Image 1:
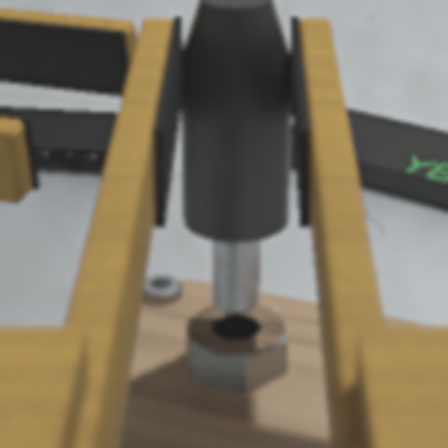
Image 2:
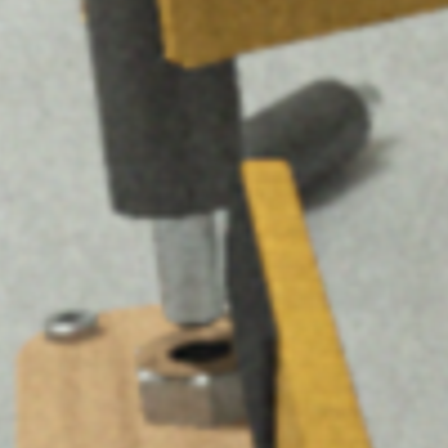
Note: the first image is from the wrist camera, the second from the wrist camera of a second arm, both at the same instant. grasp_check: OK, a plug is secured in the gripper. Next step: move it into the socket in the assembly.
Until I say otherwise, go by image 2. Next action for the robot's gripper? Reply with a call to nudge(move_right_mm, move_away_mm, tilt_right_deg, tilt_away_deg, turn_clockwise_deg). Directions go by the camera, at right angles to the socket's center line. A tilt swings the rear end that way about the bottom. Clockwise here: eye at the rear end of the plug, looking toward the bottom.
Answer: nudge(0.0, 0.0, 0, 0, 0)
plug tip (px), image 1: (235, 305)
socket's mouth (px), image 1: (236, 327)
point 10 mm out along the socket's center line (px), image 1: (236, 248)
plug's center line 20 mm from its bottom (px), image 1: (236, 144)
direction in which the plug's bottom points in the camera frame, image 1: [0.00, 0.97, 0.25]
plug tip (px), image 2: (196, 320)
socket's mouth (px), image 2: (200, 351)
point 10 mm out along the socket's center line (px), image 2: (186, 240)
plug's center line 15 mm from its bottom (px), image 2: (175, 151)
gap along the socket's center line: 0.0028 m
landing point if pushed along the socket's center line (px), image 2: (200, 351)
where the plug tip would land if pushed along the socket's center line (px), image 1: (235, 327)
